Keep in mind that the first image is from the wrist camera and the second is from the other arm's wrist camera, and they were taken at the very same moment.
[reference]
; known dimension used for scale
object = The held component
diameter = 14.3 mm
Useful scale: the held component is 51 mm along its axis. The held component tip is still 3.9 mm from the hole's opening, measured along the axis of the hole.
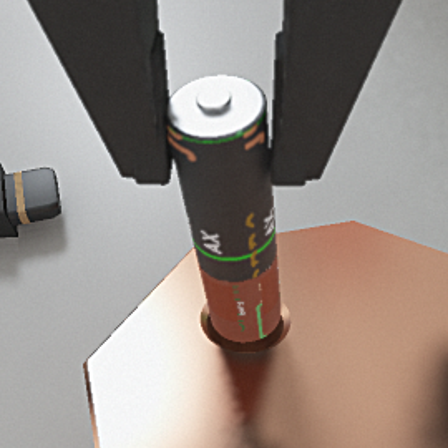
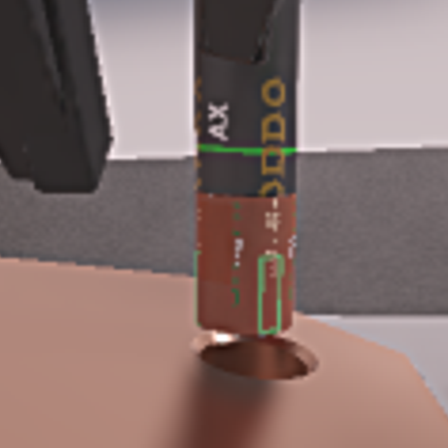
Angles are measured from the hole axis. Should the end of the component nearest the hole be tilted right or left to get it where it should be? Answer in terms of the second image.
left

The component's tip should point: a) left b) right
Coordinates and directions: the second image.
a

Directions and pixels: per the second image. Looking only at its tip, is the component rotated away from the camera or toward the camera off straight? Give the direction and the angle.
Toward the camera, 8°
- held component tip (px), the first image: [245, 313]
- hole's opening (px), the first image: [245, 318]
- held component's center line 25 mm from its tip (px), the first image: [233, 228]
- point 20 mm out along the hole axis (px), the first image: [248, 245]
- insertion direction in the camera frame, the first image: [-0.02, 0.68, 0.73]
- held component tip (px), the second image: [244, 325]
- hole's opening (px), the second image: [255, 353]
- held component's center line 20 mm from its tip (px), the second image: [245, 187]
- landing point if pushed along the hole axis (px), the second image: [240, 350]
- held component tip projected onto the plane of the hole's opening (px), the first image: [245, 326]
